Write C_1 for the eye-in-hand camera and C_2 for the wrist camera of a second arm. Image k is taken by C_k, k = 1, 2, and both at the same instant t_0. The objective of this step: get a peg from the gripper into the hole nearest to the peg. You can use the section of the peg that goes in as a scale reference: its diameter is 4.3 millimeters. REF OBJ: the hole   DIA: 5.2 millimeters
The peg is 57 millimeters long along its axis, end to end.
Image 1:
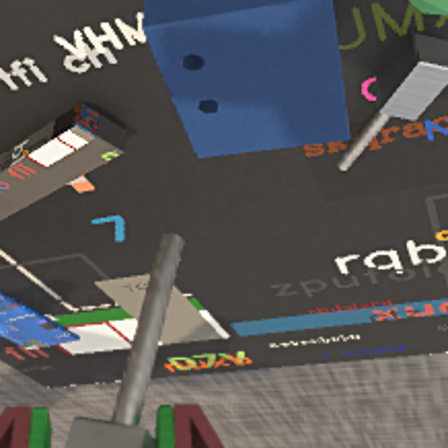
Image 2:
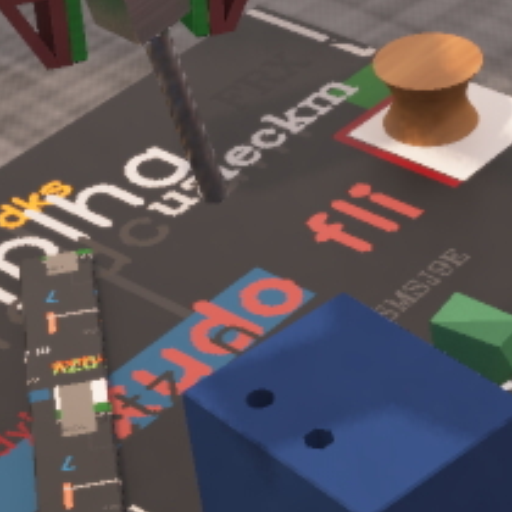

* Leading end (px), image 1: (173, 236)
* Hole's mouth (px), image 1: (192, 62)
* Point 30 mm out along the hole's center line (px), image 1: (188, 177)
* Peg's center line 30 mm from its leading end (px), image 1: (130, 402)
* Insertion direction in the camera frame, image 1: [0.05, -0.79, 0.61]
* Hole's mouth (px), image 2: (260, 398)
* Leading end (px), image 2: (216, 198)
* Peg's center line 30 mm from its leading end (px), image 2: (158, 43)
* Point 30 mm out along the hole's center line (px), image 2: (240, 260)
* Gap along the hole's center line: 43.1 mm
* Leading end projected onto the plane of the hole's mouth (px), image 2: (247, 402)
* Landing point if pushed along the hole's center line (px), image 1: (182, 61)

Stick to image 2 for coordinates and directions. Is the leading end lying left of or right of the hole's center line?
Left

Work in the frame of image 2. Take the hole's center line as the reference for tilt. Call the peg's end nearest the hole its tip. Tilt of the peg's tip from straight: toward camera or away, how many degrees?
Away, 3°

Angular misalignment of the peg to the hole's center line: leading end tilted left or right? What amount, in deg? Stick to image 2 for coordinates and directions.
Right, 10°

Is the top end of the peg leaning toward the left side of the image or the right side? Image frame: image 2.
Left side
